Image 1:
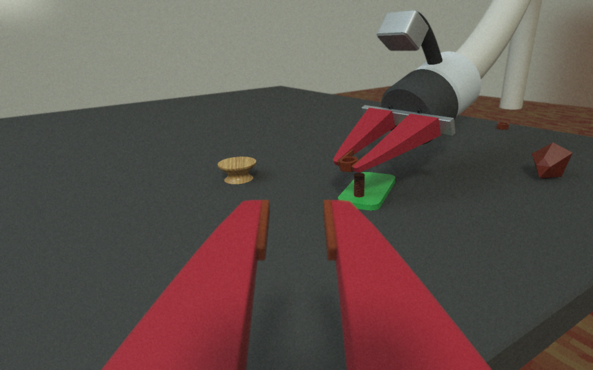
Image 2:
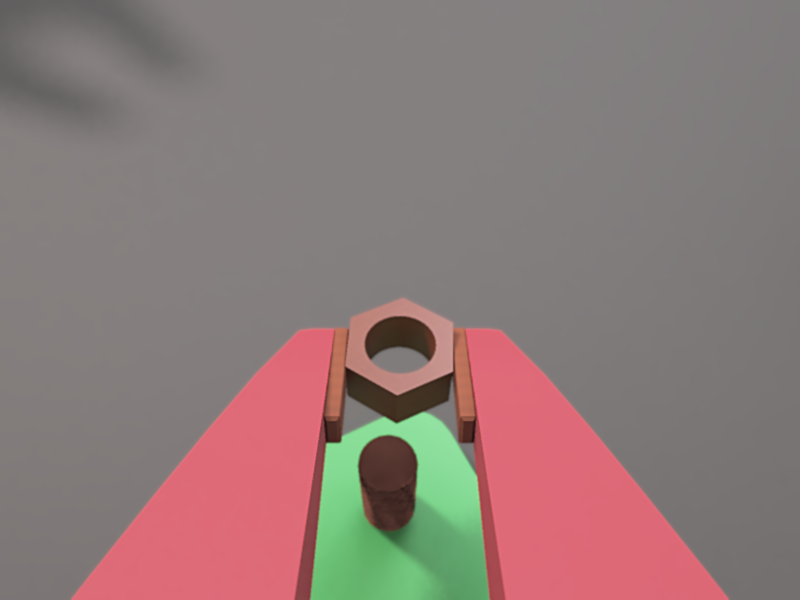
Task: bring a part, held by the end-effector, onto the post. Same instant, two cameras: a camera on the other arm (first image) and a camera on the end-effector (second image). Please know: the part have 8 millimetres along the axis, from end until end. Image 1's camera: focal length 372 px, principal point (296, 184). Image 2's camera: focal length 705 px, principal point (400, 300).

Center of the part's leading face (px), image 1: (349, 168)

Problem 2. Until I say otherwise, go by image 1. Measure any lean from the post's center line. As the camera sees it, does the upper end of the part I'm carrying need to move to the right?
Yes

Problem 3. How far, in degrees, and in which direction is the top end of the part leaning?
4.1° to the left
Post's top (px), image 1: (359, 174)
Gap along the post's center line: 8.0 mm
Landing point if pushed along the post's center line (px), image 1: (348, 176)
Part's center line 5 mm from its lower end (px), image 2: (400, 357)
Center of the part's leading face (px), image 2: (399, 375)
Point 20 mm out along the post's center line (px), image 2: (385, 405)

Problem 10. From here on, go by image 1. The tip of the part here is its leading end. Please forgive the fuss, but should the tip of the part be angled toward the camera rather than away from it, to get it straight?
Yes

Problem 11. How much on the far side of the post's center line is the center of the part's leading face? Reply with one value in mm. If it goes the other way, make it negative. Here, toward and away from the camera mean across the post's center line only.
-6.9

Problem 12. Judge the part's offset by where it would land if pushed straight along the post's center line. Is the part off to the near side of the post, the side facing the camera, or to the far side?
near
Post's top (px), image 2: (387, 461)
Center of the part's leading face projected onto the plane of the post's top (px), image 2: (399, 397)

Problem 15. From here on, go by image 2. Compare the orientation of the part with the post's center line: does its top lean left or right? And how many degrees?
Right, 1.1°
